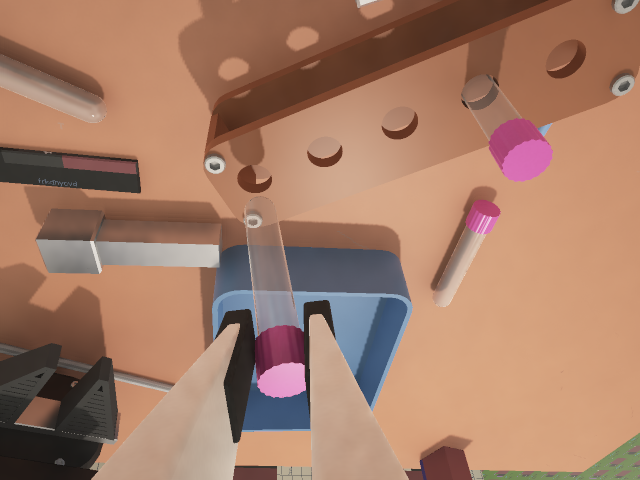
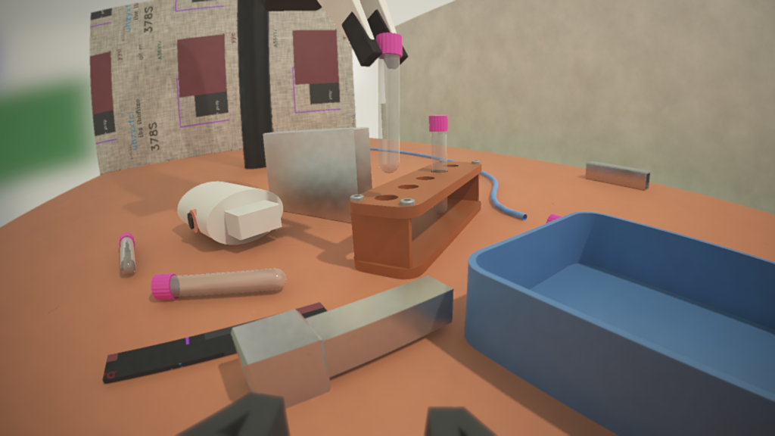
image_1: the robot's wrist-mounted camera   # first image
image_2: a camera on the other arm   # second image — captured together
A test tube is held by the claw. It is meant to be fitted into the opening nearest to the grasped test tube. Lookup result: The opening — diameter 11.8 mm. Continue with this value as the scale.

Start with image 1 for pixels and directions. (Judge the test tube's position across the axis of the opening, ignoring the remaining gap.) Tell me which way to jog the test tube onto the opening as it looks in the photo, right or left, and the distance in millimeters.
Left, 1.7 millimeters
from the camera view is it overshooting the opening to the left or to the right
to the right
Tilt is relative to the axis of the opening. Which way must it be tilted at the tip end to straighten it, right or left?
right
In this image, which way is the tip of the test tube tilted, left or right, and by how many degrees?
Left, 6.0 degrees
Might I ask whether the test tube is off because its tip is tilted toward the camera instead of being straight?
No
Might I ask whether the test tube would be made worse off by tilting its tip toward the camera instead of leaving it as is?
No
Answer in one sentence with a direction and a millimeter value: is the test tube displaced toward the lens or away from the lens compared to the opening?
It is displaced 0.7 mm away from the lens.
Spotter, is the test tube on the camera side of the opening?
No
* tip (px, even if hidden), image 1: (258, 203)
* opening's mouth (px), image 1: (254, 179)
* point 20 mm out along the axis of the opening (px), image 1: (253, 217)
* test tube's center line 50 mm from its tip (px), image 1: (277, 319)
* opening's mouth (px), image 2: (386, 197)
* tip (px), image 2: (388, 173)
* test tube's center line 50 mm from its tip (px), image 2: (389, 70)
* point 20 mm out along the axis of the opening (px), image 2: (384, 157)
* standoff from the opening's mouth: 12.1 mm
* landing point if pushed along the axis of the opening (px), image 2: (389, 197)
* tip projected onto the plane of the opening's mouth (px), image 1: (259, 181)
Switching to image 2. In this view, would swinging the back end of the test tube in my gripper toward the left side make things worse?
No
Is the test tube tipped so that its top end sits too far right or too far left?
right
